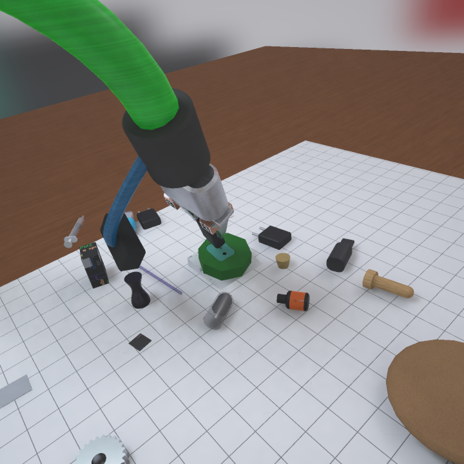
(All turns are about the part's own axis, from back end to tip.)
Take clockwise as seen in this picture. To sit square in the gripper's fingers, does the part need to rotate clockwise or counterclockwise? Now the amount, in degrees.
counterclockwise, 10°

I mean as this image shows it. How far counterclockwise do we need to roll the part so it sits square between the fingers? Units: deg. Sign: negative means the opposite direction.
10
